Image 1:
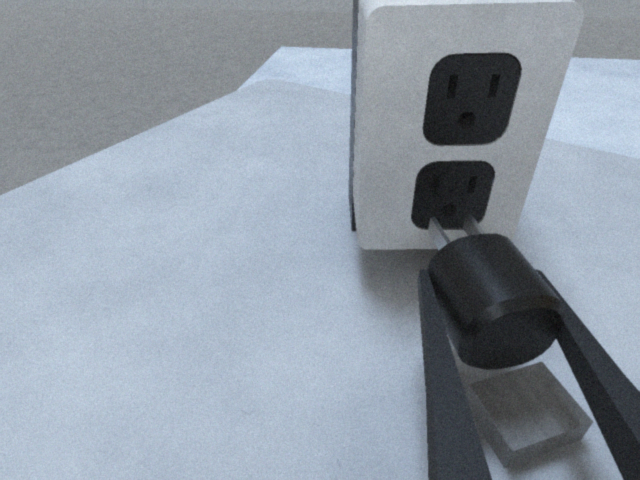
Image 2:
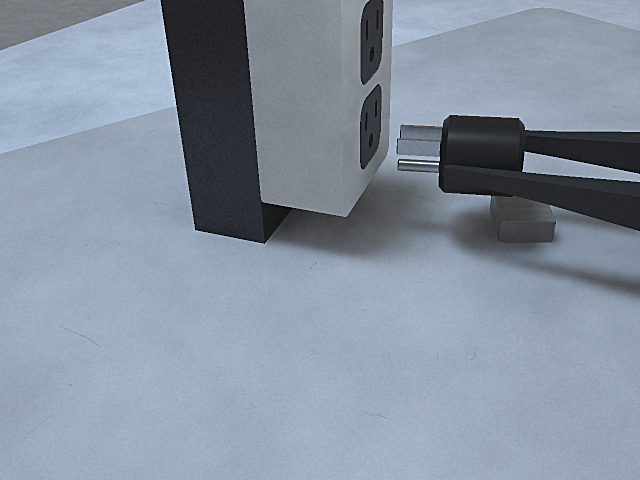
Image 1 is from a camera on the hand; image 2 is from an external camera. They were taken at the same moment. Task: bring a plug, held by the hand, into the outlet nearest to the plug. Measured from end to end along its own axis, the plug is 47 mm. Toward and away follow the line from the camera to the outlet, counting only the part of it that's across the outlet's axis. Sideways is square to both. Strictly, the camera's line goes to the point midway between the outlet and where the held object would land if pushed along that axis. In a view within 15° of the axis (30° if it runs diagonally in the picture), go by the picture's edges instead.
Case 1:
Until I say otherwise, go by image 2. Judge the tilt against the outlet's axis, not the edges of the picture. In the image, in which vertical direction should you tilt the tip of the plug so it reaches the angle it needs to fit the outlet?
Up
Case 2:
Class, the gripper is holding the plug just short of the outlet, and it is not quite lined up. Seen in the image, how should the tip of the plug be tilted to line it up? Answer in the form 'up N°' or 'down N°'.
up 4.7°
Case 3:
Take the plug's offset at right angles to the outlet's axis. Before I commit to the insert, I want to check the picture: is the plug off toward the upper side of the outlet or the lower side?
It's off toward the lower side in the picture.
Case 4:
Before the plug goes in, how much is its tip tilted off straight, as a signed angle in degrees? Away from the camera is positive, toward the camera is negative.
-8.5°
